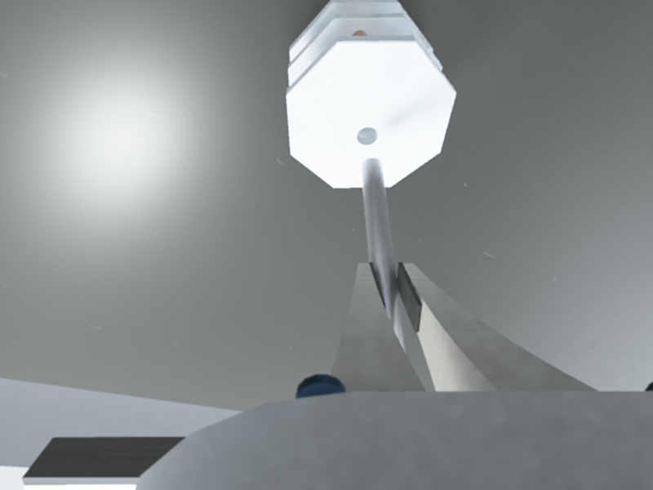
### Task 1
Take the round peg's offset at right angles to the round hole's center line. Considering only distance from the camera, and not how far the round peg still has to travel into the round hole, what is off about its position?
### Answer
It is too far from the camera

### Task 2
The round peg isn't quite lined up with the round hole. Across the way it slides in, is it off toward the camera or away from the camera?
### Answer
away

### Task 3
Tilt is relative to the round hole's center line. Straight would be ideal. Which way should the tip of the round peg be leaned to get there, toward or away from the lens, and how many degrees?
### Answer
Away from the lens, 15°

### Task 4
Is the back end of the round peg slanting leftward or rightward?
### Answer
It slants leftward.
